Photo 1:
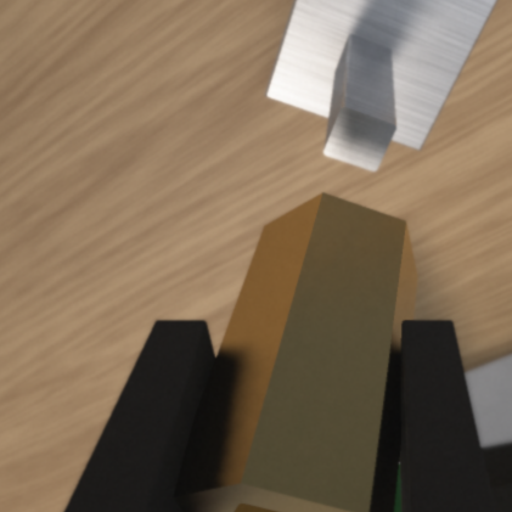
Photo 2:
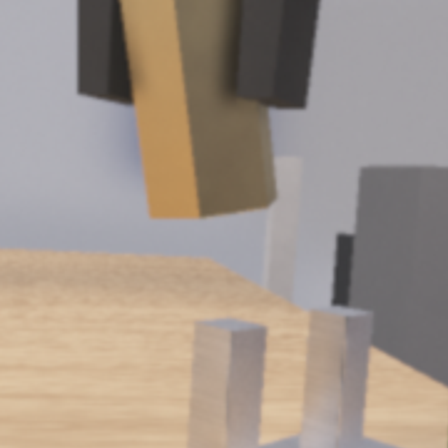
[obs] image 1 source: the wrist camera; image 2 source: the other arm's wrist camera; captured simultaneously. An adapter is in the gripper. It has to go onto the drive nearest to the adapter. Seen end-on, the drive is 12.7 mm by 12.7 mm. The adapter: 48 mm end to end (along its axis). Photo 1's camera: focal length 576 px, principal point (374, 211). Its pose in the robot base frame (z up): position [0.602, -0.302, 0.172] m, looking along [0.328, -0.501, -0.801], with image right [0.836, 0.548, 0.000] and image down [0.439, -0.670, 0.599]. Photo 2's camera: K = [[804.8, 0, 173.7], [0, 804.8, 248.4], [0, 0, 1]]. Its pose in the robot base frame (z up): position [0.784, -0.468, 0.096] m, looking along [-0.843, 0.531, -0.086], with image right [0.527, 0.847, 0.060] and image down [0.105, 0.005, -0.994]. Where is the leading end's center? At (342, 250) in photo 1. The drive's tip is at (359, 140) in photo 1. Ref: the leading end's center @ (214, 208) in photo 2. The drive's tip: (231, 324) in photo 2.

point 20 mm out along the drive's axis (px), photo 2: (236, 239)
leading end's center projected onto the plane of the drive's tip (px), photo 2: (207, 327)
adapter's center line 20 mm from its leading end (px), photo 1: (322, 342)
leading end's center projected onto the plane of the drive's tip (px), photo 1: (348, 171)
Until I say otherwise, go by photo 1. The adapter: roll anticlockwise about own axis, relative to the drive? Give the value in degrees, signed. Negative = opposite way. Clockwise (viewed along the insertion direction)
+2
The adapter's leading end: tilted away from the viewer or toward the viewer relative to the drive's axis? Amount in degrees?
9° toward
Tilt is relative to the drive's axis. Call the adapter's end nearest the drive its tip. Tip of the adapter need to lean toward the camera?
No
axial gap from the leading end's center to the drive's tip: 27.0 mm
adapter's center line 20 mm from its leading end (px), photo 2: (204, 119)
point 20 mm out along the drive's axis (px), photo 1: (357, 193)
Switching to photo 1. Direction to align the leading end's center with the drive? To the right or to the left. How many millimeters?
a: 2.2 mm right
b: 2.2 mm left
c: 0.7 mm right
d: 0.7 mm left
a
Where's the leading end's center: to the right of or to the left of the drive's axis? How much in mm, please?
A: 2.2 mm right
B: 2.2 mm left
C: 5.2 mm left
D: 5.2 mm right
B
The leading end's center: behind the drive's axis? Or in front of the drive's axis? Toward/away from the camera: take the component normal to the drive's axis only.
behind
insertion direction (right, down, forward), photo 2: [-0.06, 0.99, 0.09]
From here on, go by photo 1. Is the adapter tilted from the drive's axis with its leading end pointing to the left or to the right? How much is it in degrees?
7° right
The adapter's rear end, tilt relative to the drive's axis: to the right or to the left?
left
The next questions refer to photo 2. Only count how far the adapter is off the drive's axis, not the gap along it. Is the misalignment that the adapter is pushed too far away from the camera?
No
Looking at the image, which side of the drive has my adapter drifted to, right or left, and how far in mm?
Left, 5.4 mm
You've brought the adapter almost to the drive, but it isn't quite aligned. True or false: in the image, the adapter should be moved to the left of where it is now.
False
